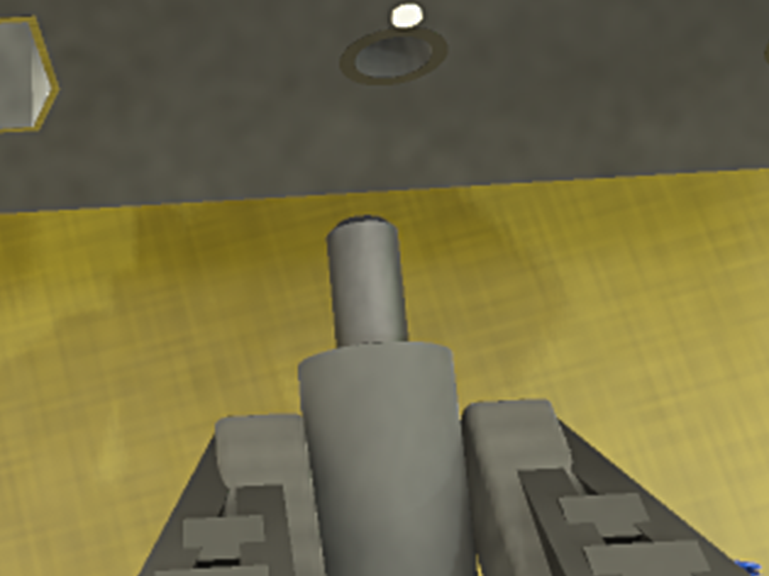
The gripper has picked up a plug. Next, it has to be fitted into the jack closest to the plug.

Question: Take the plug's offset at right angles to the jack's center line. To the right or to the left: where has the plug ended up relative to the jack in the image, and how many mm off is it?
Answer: To the left, 3.8 mm
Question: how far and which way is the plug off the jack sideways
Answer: 3.8 mm left
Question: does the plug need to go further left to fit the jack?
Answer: no
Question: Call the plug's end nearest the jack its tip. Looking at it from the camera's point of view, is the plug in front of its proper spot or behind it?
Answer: behind
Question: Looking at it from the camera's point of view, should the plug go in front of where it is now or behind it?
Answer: front
